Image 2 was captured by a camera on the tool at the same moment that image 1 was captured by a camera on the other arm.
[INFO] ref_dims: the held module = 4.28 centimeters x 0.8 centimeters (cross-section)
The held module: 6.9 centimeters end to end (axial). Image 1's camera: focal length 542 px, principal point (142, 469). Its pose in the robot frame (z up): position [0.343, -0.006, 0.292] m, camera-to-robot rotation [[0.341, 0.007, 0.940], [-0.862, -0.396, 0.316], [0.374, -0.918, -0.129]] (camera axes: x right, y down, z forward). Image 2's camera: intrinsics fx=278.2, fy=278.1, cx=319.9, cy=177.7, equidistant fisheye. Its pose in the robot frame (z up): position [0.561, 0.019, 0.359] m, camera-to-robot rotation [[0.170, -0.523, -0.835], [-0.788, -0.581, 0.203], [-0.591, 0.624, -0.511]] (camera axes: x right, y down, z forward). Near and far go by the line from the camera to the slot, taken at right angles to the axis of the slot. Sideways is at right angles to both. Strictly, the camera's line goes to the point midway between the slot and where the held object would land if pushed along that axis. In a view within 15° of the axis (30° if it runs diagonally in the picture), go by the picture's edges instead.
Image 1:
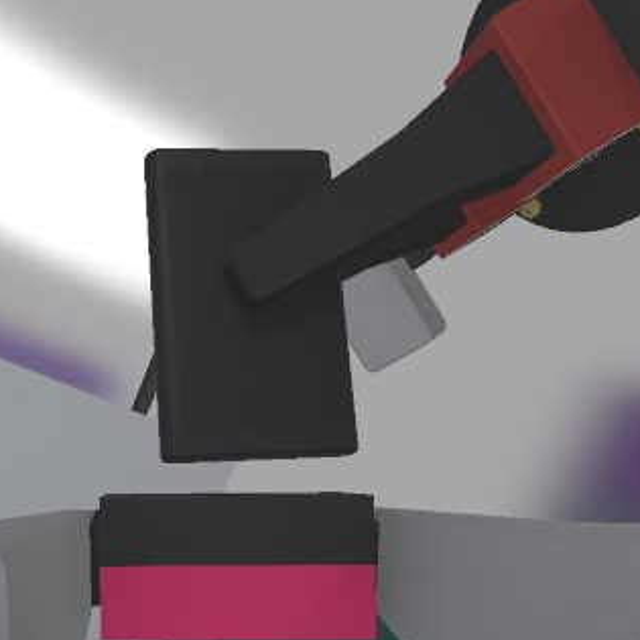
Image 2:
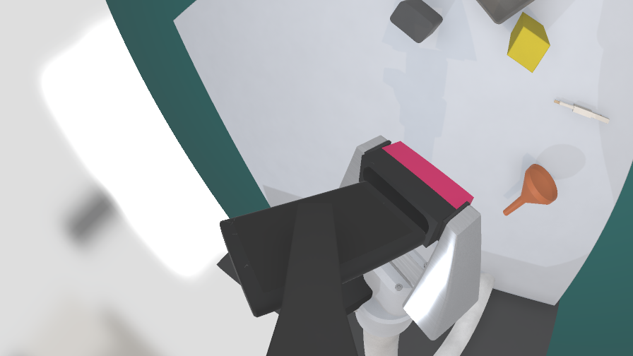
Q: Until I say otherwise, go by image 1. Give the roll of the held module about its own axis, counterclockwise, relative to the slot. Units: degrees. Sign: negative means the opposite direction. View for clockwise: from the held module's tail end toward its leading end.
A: 5.3
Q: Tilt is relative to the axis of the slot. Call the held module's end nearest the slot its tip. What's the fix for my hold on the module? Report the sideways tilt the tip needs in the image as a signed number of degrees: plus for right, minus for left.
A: -3.6°
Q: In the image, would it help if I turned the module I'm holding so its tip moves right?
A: No
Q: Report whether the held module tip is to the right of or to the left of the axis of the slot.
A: right
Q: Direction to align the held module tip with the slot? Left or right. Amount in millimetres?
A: 6.4 mm left
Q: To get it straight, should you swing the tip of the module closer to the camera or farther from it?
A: farther
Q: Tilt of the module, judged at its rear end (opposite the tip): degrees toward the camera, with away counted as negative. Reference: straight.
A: -5.8°
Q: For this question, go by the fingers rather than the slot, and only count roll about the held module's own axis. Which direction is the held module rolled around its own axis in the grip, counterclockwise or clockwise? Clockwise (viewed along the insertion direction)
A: counterclockwise
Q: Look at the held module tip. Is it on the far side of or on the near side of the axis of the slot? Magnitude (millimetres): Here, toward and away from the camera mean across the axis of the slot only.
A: 4.6 mm to the far side
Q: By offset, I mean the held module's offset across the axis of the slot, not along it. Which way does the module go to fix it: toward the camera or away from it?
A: Toward the camera, 4.6 mm.
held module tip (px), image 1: (259, 458)
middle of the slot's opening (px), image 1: (229, 494)
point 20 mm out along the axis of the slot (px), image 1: (228, 398)
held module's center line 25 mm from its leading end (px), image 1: (251, 345)
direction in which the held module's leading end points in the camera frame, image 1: [0.05, 0.99, -0.12]
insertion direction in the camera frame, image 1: [0.01, 1.00, -0.01]
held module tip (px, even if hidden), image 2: (392, 210)
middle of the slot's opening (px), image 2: (393, 199)
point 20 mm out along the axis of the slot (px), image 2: (359, 216)
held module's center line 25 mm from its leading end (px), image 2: (344, 228)
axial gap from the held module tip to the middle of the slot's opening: 7.6 mm
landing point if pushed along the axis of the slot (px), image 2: (404, 203)
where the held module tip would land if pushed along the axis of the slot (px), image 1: (260, 493)
